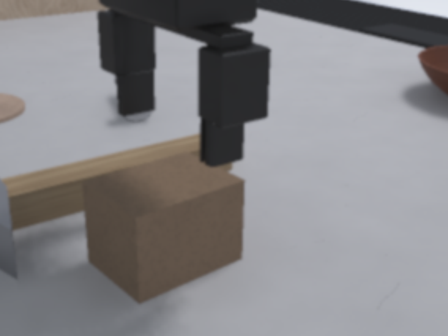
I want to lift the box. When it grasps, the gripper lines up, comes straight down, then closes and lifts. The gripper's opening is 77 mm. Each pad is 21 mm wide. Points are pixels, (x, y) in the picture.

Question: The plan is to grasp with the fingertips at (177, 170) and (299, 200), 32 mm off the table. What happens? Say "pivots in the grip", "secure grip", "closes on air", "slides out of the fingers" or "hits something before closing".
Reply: slides out of the fingers
